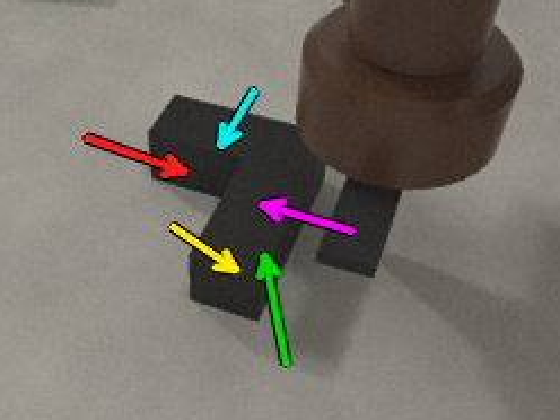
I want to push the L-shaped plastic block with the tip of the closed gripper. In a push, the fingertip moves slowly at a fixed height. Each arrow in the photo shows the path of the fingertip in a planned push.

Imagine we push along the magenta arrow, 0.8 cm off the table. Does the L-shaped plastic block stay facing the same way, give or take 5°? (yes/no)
yes
